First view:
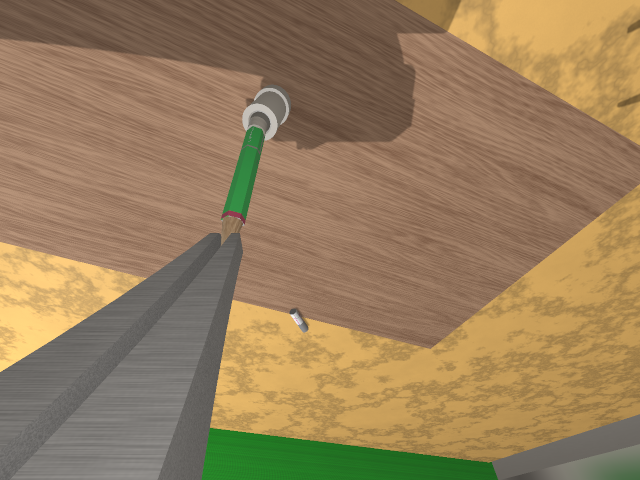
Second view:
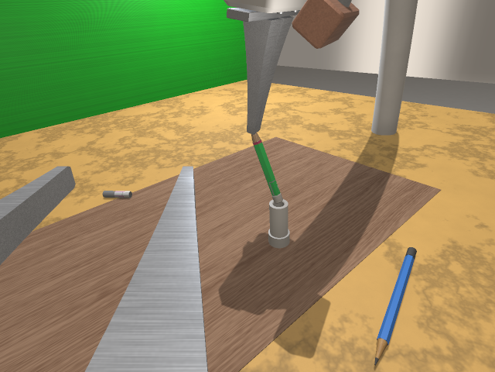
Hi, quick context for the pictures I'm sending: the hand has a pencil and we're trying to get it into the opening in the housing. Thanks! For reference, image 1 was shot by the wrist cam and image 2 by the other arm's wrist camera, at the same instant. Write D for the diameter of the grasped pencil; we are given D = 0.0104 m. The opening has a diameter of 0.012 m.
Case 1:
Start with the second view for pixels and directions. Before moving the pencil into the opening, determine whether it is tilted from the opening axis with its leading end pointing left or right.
right
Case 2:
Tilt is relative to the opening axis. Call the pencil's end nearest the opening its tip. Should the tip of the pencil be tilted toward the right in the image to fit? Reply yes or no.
no
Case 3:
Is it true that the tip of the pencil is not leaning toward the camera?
No
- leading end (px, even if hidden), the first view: (258,123)
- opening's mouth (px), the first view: (259,123)
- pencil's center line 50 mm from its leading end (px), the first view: (241,187)
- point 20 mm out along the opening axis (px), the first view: (252,133)
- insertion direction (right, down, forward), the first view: [0.01, -0.63, 0.77]
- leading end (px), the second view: (278,201)
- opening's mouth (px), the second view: (278,203)
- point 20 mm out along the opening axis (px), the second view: (278,187)
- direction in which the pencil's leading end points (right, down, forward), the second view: [0.35, 0.89, 0.28]
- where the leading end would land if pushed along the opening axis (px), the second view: (278,203)
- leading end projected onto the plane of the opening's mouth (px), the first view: (259,122)
